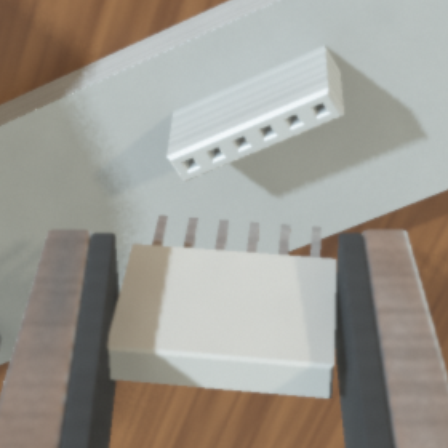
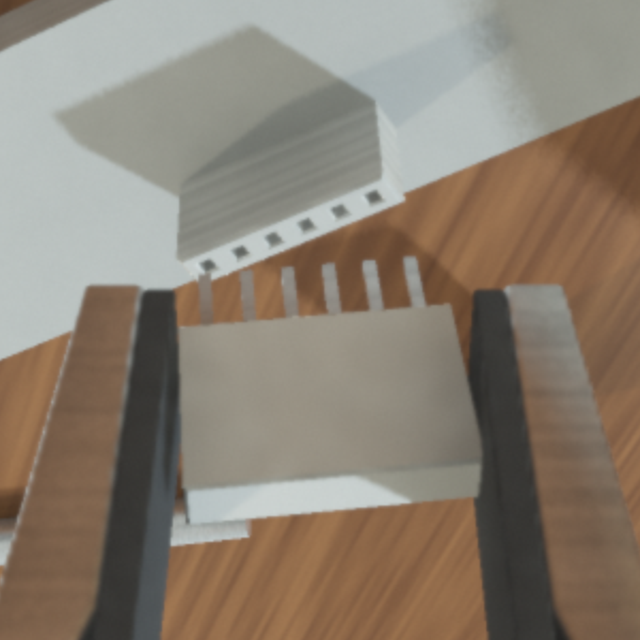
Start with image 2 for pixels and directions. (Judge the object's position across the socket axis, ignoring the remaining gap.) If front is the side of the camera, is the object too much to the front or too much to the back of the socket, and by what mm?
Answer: Too much to the front, 5 mm.
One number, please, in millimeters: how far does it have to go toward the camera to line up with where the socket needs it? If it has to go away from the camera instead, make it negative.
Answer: -5 mm
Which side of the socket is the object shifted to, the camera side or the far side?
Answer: The camera side, 5 mm.
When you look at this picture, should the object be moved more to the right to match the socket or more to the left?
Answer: left
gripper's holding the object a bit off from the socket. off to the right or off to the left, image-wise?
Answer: to the right
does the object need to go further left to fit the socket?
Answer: yes
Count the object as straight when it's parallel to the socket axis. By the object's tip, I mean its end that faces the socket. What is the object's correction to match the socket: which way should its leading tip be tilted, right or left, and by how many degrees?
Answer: Right, 3.7 degrees
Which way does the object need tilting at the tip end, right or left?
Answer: Right
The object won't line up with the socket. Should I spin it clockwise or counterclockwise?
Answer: Spin it 28.7° counterclockwise.
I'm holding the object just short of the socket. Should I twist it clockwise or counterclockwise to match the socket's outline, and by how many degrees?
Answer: Counterclockwise, 28.7 degrees.
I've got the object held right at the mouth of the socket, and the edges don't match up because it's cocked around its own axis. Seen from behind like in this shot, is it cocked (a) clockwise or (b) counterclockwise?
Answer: a
